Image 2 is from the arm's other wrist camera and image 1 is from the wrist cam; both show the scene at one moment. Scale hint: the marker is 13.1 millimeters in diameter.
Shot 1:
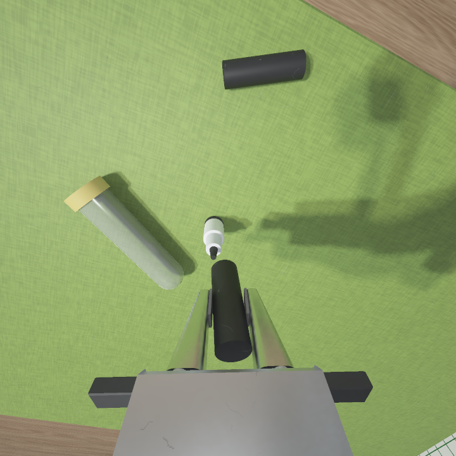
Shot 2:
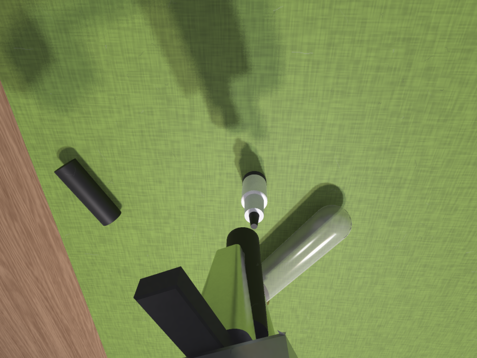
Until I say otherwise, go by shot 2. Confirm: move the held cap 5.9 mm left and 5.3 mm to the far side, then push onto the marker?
Not yet. That move goes the wrong way. Swing the held cap's tail end 3 deg left and 4 deg to the far side, pivoting on its leading end. Shift the held cap 5.9 mm right and 5.3 mm to the far side. Then guide it straight on.
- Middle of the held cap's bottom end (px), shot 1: (224, 269)
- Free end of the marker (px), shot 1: (213, 257)
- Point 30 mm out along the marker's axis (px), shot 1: (212, 286)
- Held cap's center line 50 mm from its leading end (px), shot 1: (232, 345)
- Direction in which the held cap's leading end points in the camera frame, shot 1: [-0.09, -0.50, 0.86]
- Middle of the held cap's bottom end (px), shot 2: (242, 240)
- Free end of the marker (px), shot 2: (254, 226)
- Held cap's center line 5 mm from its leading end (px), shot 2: (242, 246)
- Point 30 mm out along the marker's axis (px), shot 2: (253, 265)
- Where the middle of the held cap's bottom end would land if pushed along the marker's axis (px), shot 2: (244, 218)
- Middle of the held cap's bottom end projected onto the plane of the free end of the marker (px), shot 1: (223, 253)
